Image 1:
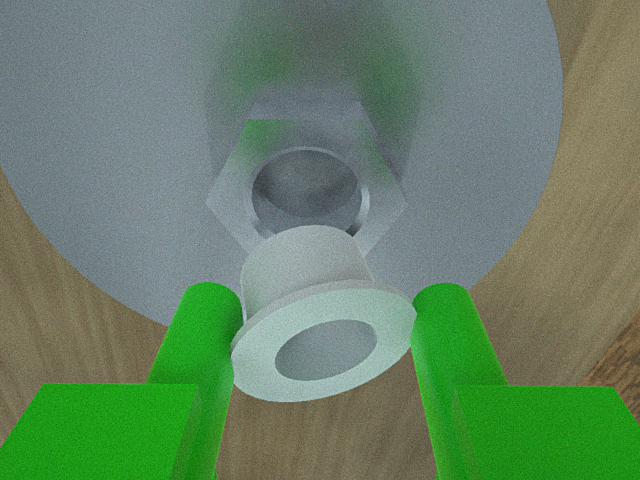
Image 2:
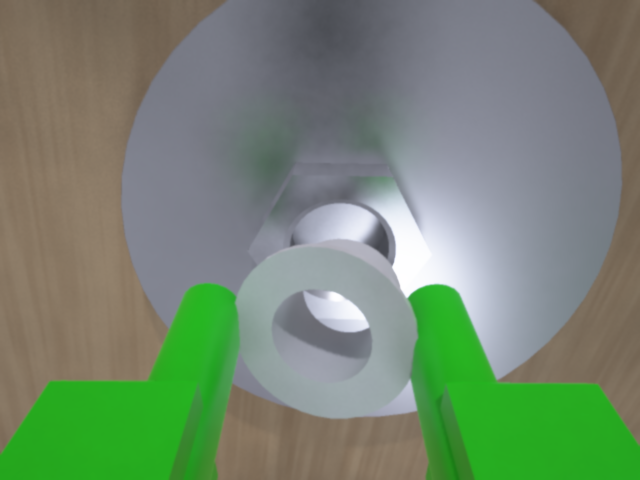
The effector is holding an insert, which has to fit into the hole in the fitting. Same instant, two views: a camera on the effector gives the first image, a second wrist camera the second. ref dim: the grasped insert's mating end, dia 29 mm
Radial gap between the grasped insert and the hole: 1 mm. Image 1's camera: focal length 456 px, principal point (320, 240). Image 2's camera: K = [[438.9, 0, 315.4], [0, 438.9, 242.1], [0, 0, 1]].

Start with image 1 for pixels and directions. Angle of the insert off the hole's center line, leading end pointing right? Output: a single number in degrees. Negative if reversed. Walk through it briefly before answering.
Leading end at (302, 271)
20 mm back along its center line: (324, 343)
If it were straight, that would be at (298, 337)
The difference has a component of 26.3 px right
At about 4.95 px/mm, that's 26.3 / 4.95 = 5.3 mm
Its rear end leans asin(5.3 / 20) = 15° that way, so its leading end points left
Answer: -15
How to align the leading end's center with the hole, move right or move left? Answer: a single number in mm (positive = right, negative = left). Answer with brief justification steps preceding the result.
Leading end at (302, 271), hole at (306, 204)
Gap along the axis ≈ 26.0 mm
Pushed straight in, it lands at (305, 209)
Its miss has a component of 0.5 px left
Scale that way ≈ 3.6 px/mm
Offset = 0.5 / 3.6 = 0.1 mm
Answer: 0.1
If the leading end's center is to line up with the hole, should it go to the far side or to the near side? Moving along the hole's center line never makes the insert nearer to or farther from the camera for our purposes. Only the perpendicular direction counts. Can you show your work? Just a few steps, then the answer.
Image 1: leading end at (302, 271), hole at (306, 204)
Image 2: leading end at (343, 293), hole at (339, 253)
Let g be the gap along the axis, d the offset away from image 1's camera, and s the offset to the right in image 1
s ≈ -0.1 mm
In image 1 it looks 15.7 mm out along the axis: 0.54 g + 0.84 d = 15.7
In image 2 it looks 10.3 mm out along the axis: 0.46 g - 0.88 d - 0.13 s = 10.3
Solving: g = 26.1 mm, d = 1.9 mm
Answer: near side
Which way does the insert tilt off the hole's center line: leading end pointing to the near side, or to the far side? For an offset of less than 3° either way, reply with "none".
near side
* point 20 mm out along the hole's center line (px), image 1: (304, 249)
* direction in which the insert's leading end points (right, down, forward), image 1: [-0.25, -0.69, 0.68]
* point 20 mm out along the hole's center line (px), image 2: (341, 287)
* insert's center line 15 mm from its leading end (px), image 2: (329, 321)
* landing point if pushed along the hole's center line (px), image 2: (340, 247)
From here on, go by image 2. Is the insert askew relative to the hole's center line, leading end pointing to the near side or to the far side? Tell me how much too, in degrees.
9° to the far side
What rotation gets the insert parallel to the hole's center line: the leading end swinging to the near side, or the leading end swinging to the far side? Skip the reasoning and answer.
near side
